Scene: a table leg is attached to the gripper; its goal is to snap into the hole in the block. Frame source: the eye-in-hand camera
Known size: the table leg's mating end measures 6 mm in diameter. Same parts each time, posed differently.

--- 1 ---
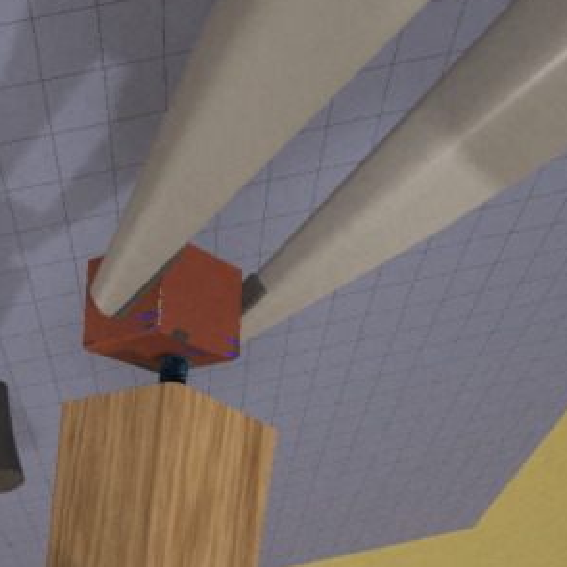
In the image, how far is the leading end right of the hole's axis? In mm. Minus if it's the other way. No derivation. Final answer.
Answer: 0.7
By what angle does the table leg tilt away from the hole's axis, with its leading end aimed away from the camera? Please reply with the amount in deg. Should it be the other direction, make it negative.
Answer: 4
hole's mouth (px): [171, 359]
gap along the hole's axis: 1.6 mm

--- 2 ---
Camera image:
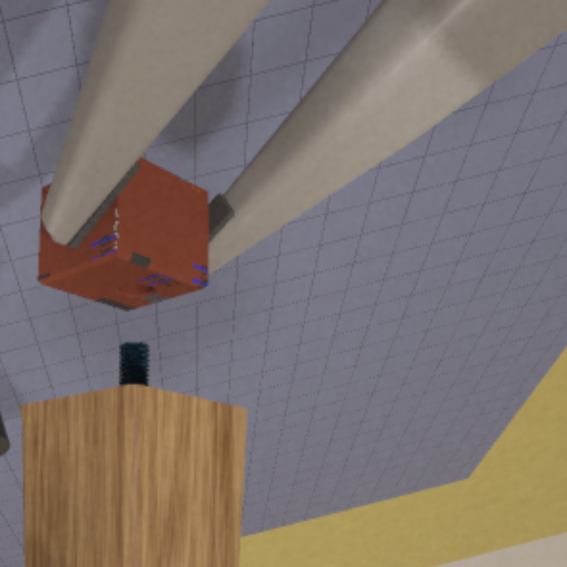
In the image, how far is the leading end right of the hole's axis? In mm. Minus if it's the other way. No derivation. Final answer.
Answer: 0.0
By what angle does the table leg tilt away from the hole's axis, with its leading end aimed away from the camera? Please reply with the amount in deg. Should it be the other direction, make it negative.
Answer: 0
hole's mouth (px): [135, 291]
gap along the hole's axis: 10.8 mm

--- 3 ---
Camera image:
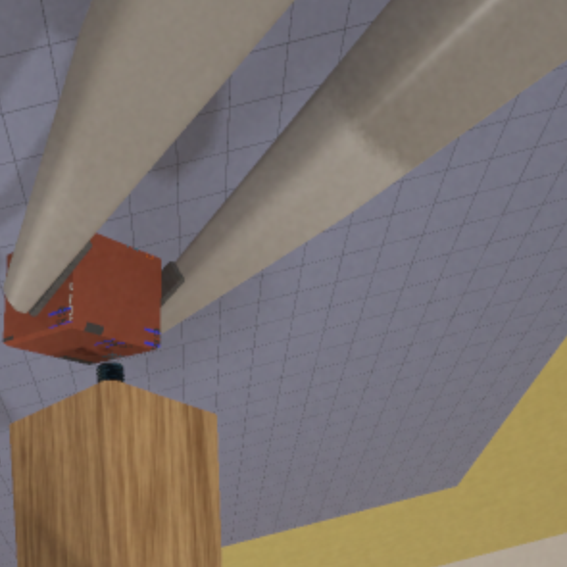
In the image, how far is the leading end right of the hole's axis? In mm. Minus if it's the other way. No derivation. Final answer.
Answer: 3.6
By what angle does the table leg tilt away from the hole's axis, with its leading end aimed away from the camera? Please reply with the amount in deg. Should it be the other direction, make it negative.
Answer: 11
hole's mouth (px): [93, 351]
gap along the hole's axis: 3.1 mm

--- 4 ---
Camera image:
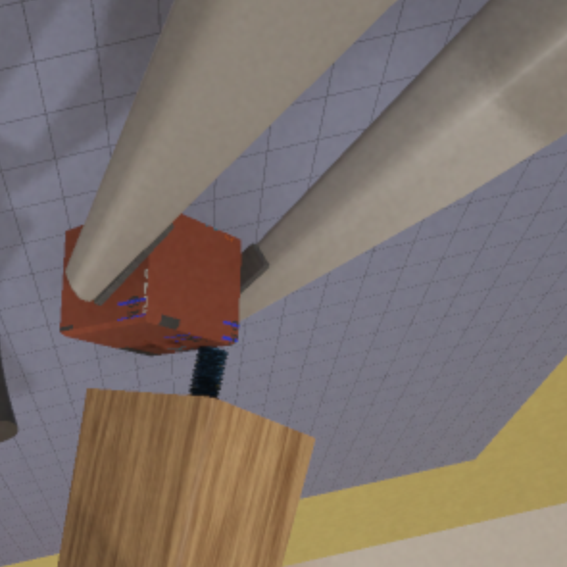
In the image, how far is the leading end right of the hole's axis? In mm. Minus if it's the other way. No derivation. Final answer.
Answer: 9.6
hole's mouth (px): [161, 344]
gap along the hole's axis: 0.6 mm
